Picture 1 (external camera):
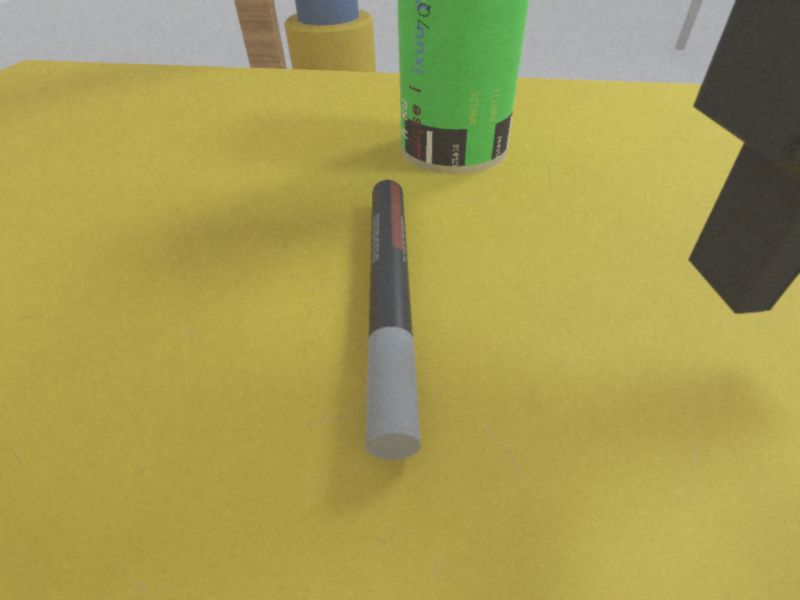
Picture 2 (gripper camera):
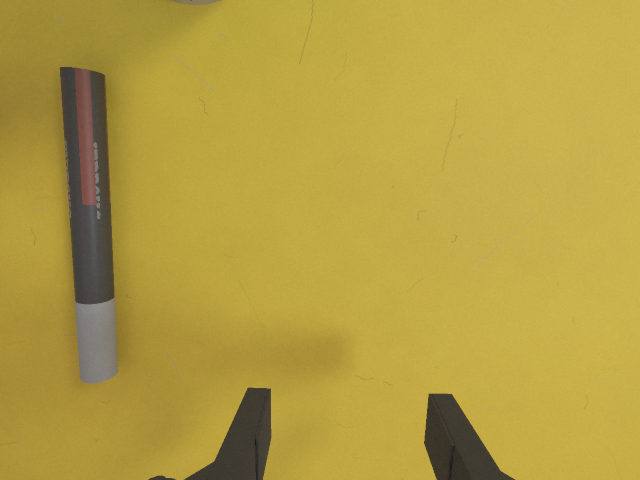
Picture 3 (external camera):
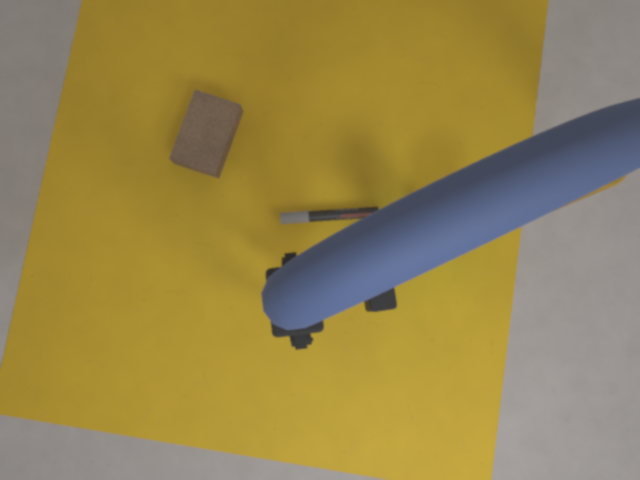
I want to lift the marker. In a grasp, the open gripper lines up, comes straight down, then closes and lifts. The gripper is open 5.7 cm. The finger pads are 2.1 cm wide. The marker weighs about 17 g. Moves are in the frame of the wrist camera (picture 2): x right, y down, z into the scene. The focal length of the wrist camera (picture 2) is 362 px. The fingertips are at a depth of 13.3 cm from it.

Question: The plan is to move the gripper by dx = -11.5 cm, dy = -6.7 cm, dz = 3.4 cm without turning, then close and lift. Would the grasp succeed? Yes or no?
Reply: Yes

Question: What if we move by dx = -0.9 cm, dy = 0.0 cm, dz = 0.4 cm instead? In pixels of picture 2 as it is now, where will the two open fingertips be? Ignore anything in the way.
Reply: (249, 409) and (400, 413)

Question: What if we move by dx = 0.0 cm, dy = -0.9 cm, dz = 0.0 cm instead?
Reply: (271, 390) and (426, 395)
